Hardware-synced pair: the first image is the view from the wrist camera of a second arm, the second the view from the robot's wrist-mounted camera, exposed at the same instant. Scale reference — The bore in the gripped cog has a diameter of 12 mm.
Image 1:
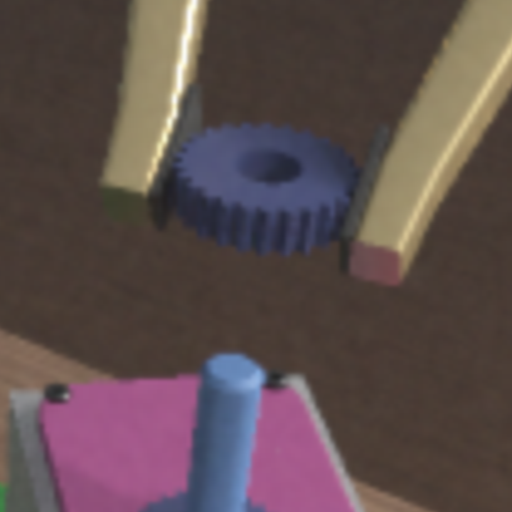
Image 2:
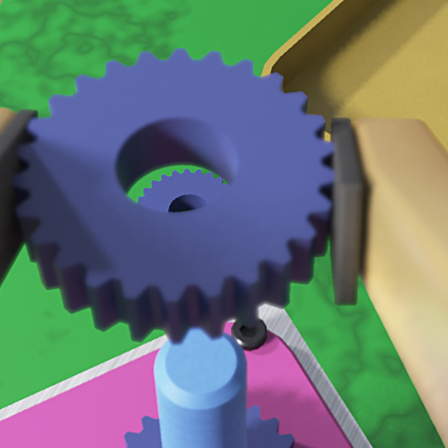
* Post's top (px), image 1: (232, 367)
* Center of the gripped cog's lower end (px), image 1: (261, 208)
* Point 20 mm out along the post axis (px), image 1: (245, 270)
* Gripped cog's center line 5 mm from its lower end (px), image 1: (265, 181)
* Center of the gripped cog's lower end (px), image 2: (180, 210)
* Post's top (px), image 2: (200, 361)
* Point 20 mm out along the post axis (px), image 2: (196, 273)
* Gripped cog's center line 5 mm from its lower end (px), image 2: (178, 180)
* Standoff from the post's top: 32 mm
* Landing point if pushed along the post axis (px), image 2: (189, 363)
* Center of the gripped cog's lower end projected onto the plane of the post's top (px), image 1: (239, 368)
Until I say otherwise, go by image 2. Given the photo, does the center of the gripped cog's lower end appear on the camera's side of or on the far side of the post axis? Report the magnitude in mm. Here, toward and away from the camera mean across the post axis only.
0 mm
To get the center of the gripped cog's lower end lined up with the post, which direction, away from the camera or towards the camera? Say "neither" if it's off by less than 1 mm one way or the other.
neither
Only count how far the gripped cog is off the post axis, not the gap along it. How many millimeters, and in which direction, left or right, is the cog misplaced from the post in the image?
1 mm, left
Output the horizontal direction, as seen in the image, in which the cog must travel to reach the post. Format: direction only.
right
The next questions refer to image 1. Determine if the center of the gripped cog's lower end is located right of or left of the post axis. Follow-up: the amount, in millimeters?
1 mm right
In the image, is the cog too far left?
No
